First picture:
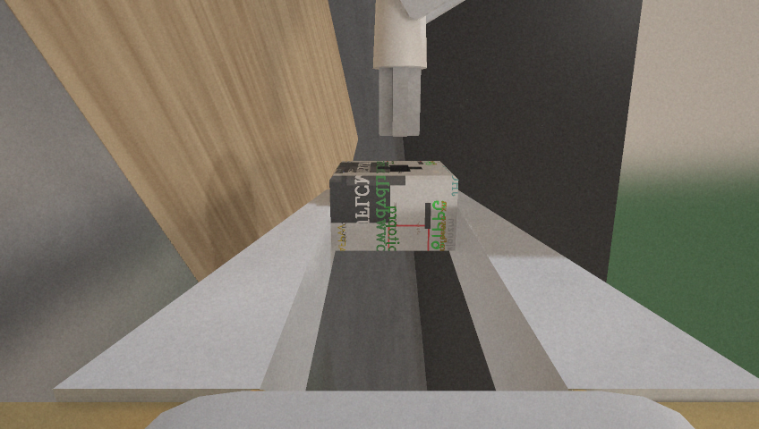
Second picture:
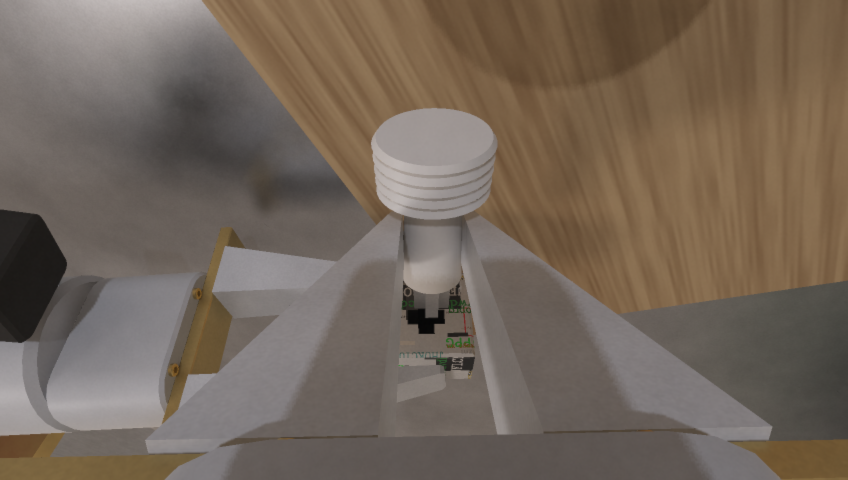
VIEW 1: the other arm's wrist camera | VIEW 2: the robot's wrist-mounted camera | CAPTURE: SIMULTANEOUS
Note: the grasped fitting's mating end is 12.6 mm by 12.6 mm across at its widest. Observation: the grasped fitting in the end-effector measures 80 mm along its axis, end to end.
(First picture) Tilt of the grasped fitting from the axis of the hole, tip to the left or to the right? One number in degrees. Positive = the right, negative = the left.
0

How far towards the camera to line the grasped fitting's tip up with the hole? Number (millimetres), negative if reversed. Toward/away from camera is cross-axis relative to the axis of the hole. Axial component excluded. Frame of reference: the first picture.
1.9

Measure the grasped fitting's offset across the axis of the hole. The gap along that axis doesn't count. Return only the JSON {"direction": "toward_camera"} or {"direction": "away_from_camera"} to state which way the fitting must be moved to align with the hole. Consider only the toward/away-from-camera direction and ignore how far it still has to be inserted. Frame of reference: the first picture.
{"direction": "toward_camera"}
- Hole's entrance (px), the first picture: x=399, y=168
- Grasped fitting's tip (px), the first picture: x=399, y=135
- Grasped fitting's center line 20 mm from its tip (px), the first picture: x=399, y=69
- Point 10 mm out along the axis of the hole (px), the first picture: x=399, y=136
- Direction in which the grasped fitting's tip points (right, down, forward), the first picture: [0.00, 0.97, 0.26]
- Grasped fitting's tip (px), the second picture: x=431, y=303
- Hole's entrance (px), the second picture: x=426, y=317
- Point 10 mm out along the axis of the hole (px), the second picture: x=426, y=304
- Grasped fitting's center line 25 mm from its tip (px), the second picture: x=431, y=265
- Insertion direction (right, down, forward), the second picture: [0.00, 0.61, 0.80]
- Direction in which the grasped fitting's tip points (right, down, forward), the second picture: [0.00, 0.61, 0.80]
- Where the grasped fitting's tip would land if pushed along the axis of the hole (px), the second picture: x=430, y=316
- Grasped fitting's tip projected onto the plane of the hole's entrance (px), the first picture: x=398, y=167
